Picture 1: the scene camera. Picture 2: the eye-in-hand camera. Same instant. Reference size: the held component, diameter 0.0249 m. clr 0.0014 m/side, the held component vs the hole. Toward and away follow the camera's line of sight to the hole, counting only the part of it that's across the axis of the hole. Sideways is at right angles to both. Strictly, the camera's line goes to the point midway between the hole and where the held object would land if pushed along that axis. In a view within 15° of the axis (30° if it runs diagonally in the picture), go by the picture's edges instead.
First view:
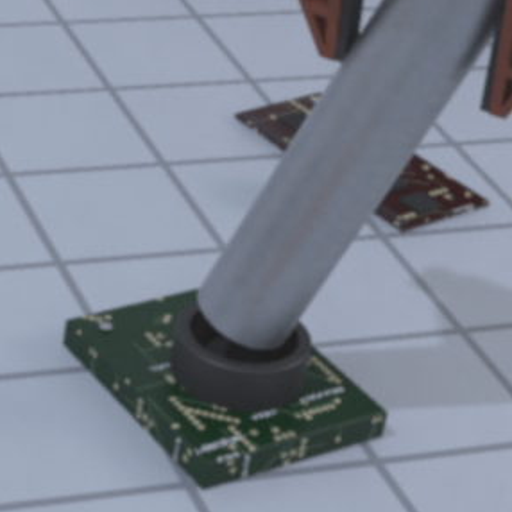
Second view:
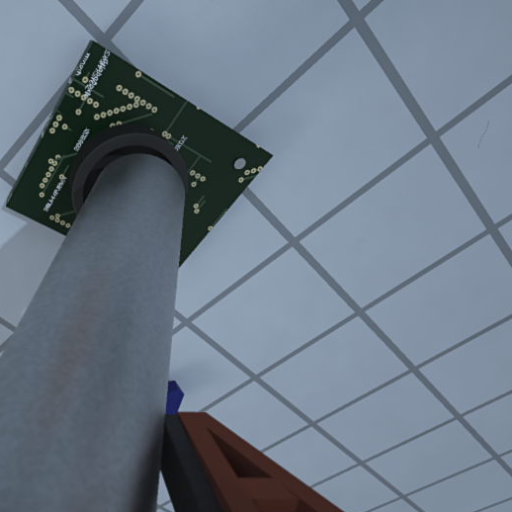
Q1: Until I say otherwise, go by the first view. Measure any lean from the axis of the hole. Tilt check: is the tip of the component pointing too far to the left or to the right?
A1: left
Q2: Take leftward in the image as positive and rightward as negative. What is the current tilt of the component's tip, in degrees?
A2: 19°
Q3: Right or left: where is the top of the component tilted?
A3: right
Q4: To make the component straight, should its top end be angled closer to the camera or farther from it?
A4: It should be angled farther from the camera.
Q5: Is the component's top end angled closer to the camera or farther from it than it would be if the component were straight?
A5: It's angled closer to the camera.
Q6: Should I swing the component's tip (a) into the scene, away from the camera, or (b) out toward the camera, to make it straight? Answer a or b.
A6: b
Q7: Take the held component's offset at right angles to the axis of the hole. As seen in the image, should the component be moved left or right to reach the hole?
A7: Right
